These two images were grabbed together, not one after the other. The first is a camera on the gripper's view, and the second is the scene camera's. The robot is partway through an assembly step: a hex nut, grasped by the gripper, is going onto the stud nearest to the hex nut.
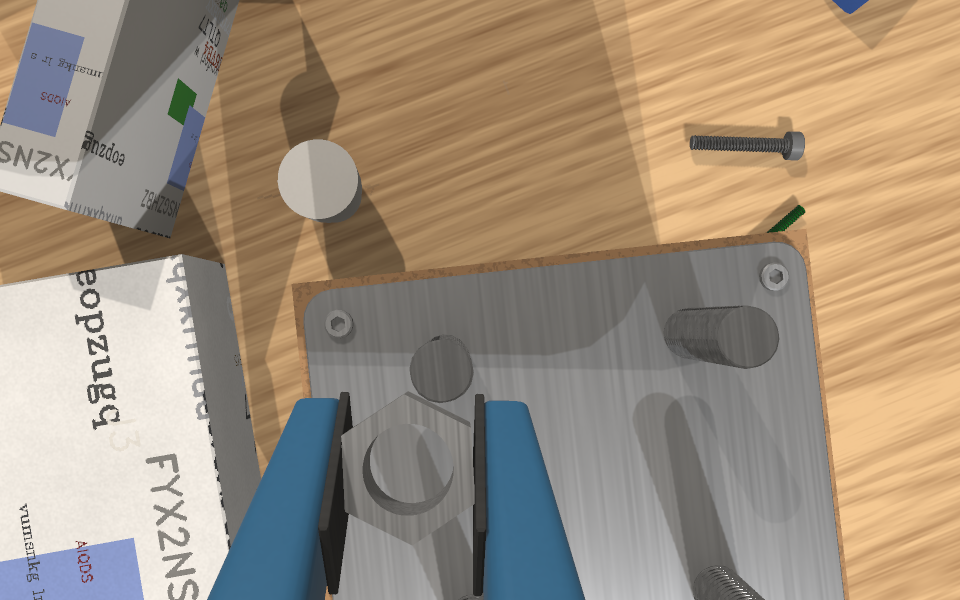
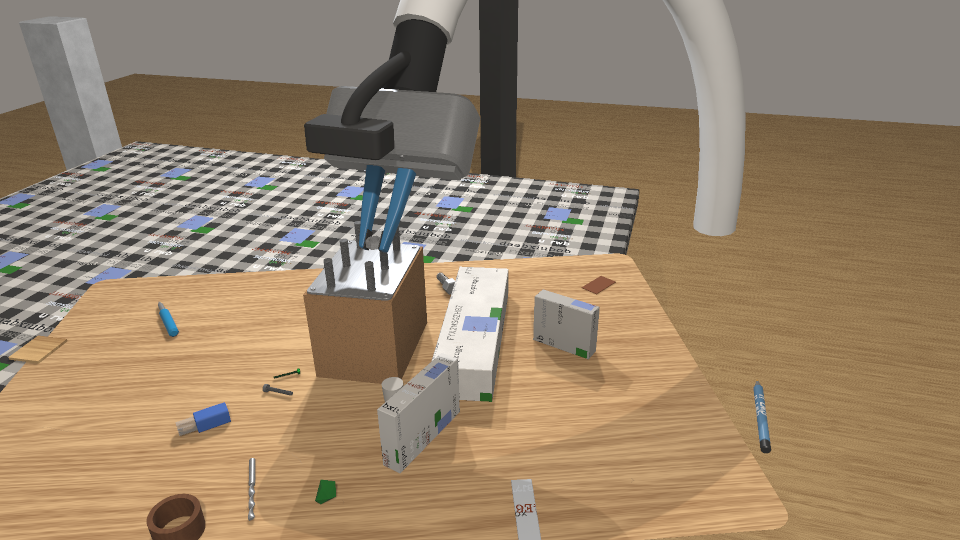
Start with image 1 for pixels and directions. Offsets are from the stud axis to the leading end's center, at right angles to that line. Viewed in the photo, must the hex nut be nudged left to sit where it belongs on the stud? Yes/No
No
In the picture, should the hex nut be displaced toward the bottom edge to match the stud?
No
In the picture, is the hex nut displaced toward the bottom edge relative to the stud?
Yes
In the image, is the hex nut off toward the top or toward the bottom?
Bottom
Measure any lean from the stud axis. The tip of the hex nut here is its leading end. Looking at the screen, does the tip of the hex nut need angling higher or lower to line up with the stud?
Higher
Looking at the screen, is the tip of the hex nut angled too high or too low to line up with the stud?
Too low
